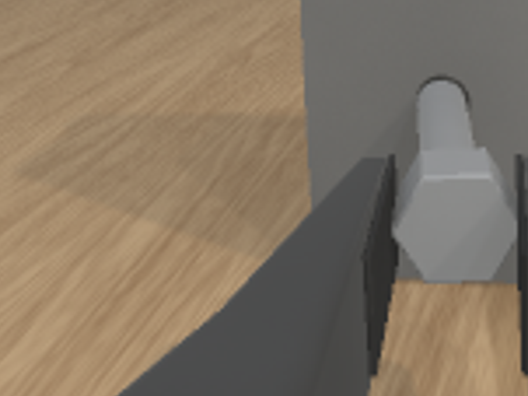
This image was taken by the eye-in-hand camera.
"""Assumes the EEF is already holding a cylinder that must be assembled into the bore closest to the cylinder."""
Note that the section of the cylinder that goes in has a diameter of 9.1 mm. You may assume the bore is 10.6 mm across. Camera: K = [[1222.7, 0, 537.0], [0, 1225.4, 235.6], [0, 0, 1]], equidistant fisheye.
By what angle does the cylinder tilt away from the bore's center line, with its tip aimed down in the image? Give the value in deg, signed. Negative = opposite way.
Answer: -2
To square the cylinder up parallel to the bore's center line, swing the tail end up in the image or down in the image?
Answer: up
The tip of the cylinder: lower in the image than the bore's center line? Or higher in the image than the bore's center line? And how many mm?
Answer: 0.1 mm higher
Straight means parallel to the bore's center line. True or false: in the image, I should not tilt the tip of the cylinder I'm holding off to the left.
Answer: True
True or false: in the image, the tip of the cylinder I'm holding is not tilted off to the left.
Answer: False
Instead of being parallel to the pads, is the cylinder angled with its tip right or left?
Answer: left
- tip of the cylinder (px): (441, 103)
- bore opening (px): (442, 102)
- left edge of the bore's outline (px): (415, 102)
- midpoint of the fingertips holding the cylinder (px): (457, 205)
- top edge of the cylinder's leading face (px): (440, 80)
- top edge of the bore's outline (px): (442, 75)
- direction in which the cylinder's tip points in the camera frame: [-0.11, -0.38, 0.92]
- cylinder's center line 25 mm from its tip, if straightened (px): (416, 142)
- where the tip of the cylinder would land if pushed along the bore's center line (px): (442, 102)
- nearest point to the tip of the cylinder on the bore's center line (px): (441, 104)
